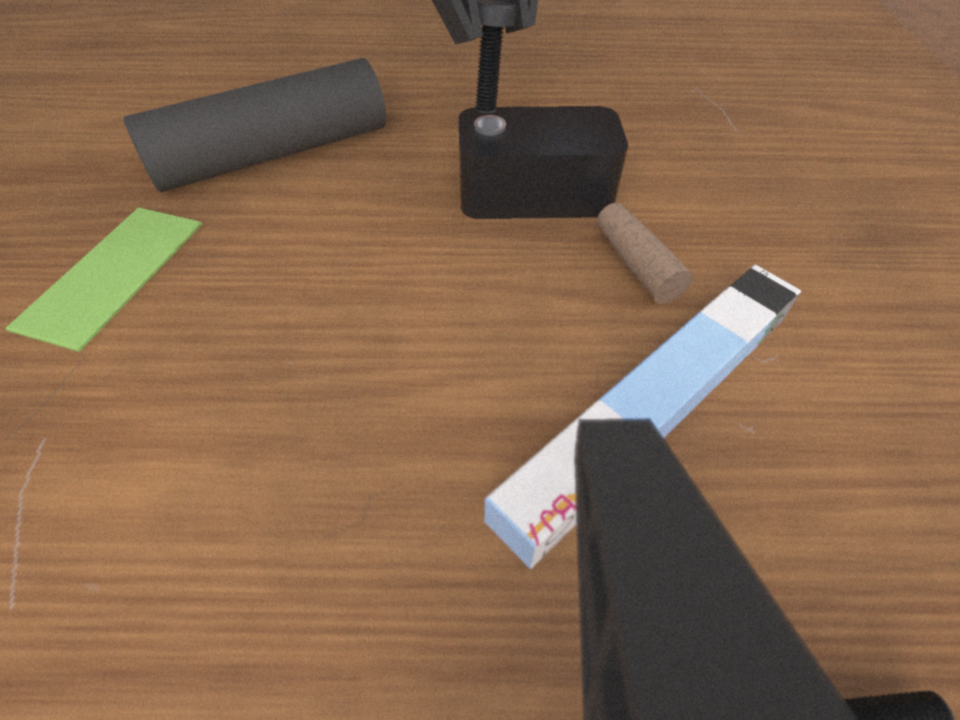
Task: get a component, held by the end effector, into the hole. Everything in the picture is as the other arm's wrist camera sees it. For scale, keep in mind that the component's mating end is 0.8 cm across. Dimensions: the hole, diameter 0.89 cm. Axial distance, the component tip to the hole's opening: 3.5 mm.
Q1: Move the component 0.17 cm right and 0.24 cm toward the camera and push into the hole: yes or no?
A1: No. Swing the component's top 4° left and 14° toward the camera, pivoting on its bottom. Then make that move, and guide it straight in.
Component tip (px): (485, 110)
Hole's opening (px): (490, 123)
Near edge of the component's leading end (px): (485, 113)
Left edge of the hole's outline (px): (477, 123)
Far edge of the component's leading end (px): (485, 107)
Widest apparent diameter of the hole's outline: 25 px
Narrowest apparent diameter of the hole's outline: 13 px
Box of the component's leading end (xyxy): [475, 107, 496, 113]
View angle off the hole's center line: 60°
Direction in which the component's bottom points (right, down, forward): [-0.08, 0.79, 0.61]
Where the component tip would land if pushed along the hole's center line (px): (485, 119)
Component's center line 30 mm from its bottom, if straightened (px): (486, 20)
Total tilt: 15°
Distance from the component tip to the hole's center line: 0.29 cm
